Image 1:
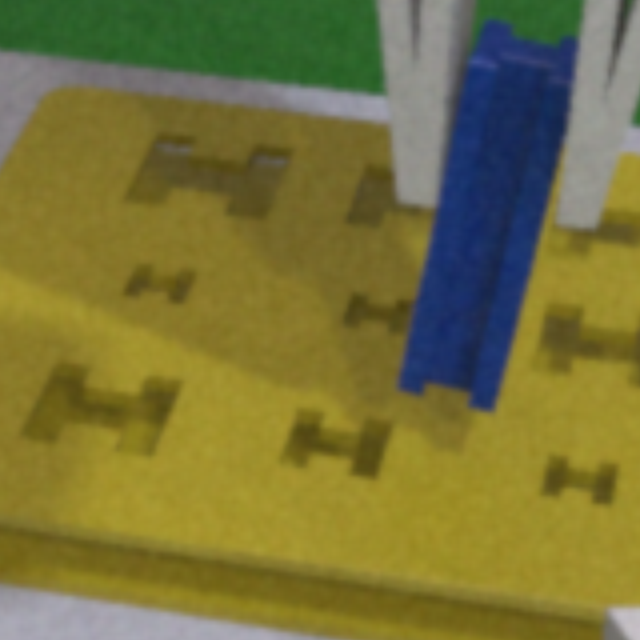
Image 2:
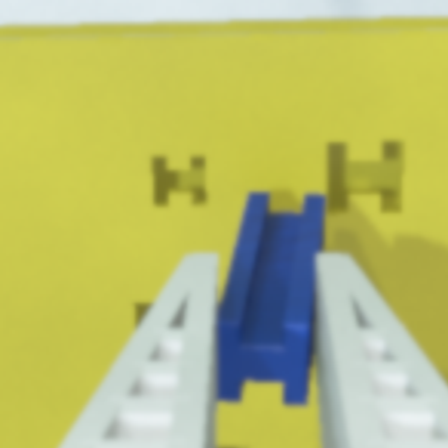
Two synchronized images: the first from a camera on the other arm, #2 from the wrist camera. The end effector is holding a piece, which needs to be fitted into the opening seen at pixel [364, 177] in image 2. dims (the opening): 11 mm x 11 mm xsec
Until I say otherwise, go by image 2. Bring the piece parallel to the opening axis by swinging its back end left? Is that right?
No
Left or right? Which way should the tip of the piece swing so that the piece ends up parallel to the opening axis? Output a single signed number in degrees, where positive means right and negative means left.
-6
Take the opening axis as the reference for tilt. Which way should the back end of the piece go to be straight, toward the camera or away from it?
Toward the camera, by 2°.
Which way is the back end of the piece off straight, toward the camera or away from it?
Away from the camera, by 2°.
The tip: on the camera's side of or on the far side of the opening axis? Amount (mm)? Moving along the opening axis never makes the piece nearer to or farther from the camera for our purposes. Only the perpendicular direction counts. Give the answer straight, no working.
Far side, 2.7 mm
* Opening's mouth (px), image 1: (336, 443)
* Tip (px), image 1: (452, 378)
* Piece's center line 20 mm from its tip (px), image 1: (491, 215)
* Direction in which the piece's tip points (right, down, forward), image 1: [-0.11, 0.75, 0.65]
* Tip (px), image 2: (286, 227)
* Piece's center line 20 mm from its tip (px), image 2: (275, 292)
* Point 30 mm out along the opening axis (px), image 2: (384, 257)
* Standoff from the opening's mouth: 7.7 mm
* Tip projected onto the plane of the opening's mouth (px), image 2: (285, 208)
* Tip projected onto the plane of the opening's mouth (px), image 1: (446, 435)
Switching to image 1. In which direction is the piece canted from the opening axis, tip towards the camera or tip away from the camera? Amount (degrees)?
Towards, 2°
